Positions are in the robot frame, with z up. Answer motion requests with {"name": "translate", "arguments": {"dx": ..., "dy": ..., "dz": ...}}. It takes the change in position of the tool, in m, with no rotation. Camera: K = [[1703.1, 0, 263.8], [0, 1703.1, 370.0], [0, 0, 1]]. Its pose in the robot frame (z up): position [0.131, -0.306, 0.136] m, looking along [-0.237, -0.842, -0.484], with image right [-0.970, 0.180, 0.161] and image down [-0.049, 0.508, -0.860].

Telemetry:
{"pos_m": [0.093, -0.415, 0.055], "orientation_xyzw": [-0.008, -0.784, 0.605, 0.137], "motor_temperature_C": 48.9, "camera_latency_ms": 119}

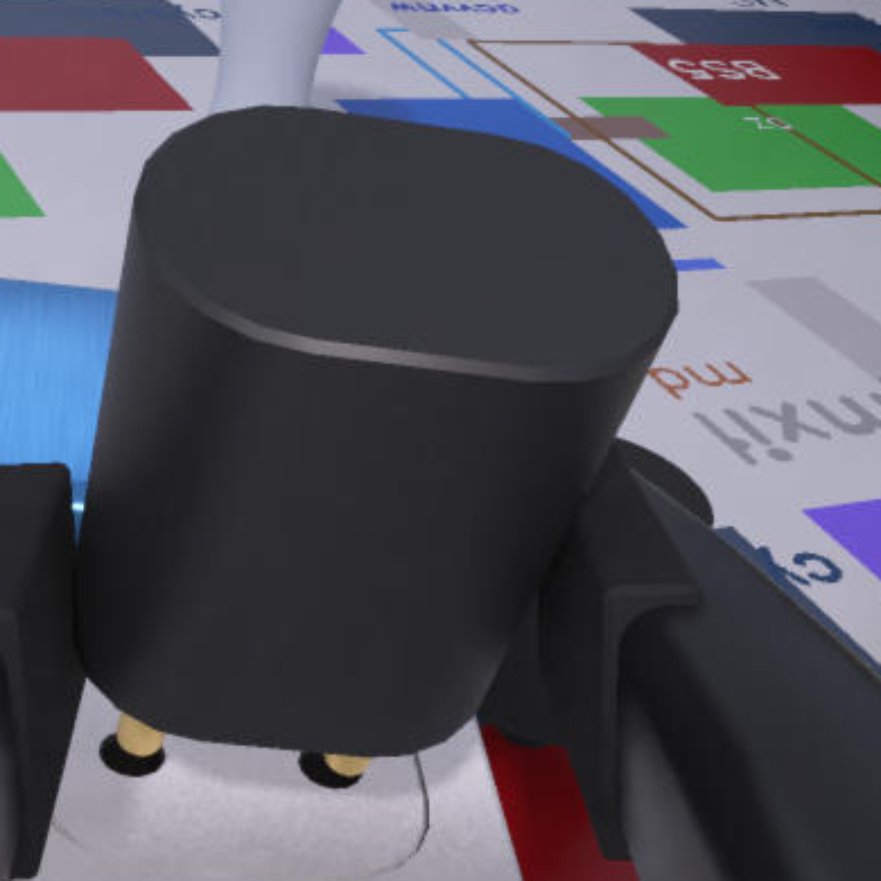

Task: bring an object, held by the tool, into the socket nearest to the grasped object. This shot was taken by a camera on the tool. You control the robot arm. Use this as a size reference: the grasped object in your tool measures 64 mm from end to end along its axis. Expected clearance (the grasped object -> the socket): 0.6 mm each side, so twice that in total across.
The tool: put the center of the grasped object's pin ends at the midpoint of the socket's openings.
{"name": "translate", "arguments": {"dx": 0.000, "dy": -0.004, "dz": -0.005}}
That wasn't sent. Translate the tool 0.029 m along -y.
{"name": "translate", "arguments": {"dx": 0.000, "dy": -0.029, "dz": 0.000}}
